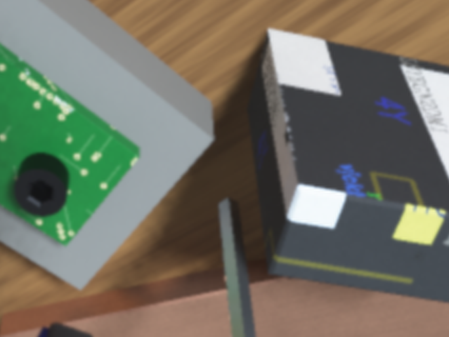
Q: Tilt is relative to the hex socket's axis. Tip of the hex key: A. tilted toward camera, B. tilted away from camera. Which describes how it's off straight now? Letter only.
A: B

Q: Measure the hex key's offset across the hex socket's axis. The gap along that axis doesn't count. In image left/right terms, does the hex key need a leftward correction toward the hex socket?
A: Yes

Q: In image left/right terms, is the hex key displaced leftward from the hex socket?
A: No

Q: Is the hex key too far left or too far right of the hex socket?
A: right

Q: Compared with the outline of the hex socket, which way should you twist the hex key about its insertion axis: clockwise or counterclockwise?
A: Twist it clockwise.

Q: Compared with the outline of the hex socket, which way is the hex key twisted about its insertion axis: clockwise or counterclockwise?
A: It's twisted counterclockwise.

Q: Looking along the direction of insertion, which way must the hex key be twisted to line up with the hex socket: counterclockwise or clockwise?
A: clockwise
